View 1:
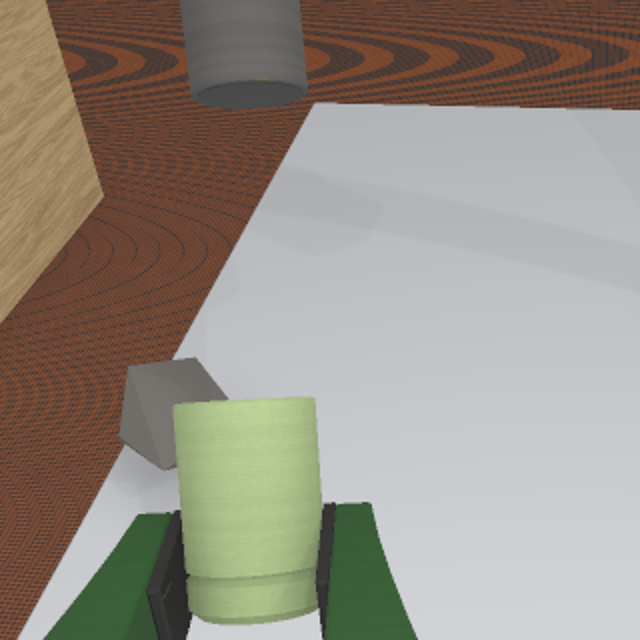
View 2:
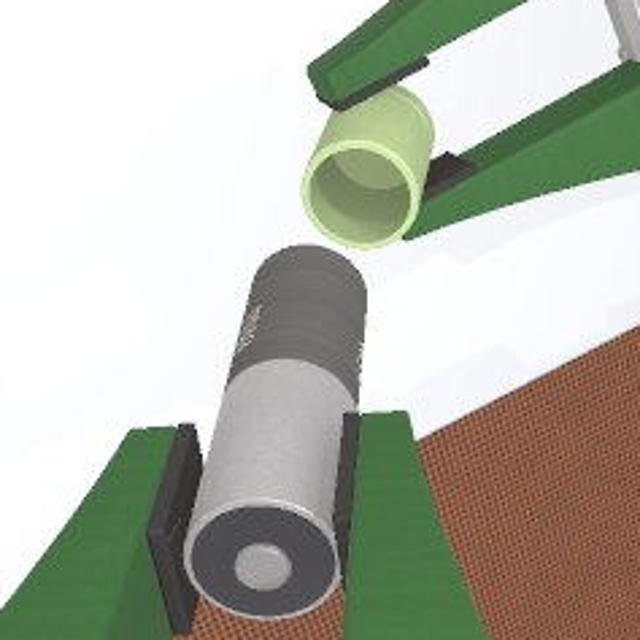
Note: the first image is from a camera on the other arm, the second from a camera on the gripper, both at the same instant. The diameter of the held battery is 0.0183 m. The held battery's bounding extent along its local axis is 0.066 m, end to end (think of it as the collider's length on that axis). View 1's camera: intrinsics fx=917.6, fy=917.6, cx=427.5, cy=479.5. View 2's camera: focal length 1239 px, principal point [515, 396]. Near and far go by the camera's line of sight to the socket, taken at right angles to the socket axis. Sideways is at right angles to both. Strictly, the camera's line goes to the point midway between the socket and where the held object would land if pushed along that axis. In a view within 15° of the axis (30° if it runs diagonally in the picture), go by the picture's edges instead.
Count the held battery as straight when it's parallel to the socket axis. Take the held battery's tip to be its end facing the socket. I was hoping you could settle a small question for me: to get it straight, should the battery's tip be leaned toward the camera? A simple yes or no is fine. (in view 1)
Yes

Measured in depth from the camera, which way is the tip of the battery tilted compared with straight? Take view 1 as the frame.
Away from the camera

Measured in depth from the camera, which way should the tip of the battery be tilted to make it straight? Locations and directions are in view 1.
Toward the camera

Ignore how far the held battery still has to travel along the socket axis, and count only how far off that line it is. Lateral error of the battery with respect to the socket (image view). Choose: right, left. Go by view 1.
Right

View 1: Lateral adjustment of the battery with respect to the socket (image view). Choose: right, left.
Left

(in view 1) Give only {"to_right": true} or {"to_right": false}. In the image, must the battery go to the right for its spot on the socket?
{"to_right": false}

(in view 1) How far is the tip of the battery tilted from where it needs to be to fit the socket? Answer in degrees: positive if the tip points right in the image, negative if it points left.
+2°

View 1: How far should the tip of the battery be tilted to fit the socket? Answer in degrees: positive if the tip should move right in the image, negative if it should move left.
-2°

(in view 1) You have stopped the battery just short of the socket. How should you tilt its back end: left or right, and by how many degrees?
Right, 2°

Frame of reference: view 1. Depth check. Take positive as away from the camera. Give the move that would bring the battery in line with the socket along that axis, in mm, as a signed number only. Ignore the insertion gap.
+1.6

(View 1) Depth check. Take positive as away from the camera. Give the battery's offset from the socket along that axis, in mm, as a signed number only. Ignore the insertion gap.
-1.6
